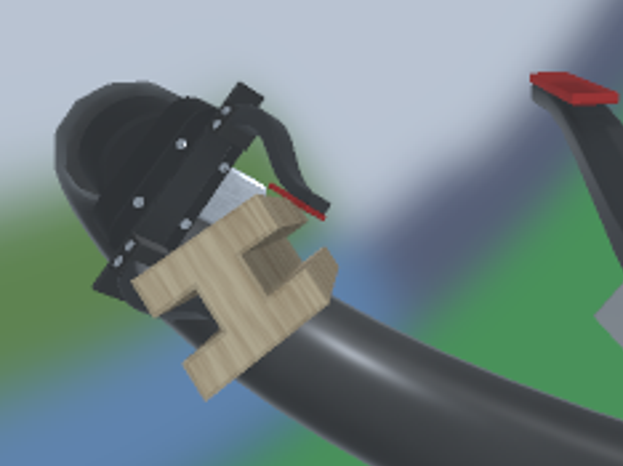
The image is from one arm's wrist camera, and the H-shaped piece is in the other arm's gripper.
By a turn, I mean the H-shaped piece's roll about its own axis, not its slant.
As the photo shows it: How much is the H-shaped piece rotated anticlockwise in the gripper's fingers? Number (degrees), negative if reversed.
-24

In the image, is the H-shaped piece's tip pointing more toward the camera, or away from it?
Toward

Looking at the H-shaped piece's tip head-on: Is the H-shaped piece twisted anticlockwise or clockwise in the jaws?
Clockwise
